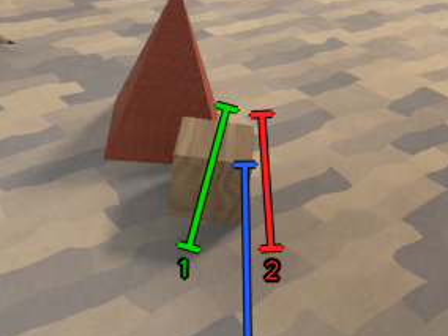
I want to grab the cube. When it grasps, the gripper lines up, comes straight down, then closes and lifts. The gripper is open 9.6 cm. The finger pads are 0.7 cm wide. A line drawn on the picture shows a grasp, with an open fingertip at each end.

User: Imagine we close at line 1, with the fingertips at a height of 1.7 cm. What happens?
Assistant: It's held firmly, and lifts cleanly.
